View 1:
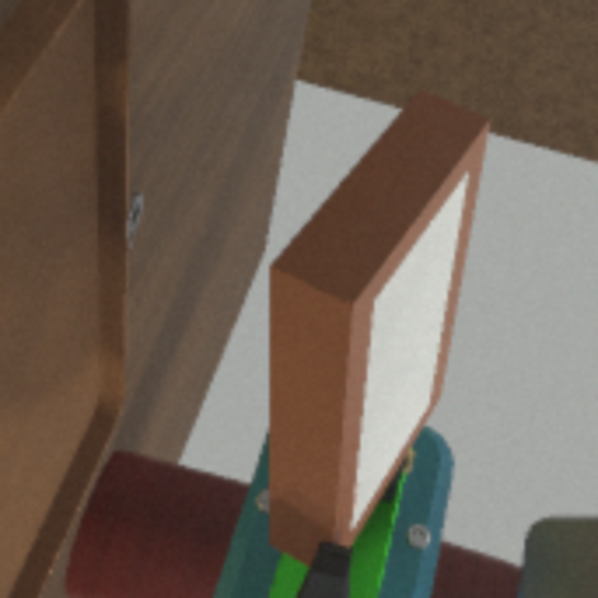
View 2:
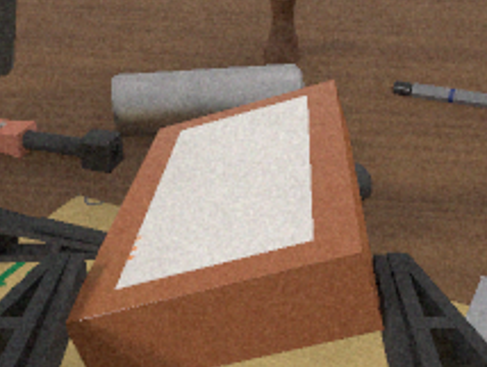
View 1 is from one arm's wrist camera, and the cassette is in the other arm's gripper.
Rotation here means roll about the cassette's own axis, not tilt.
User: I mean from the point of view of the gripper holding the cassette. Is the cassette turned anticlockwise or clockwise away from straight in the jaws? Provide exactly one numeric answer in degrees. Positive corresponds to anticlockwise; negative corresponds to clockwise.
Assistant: 17
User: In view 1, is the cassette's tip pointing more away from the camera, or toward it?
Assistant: Toward
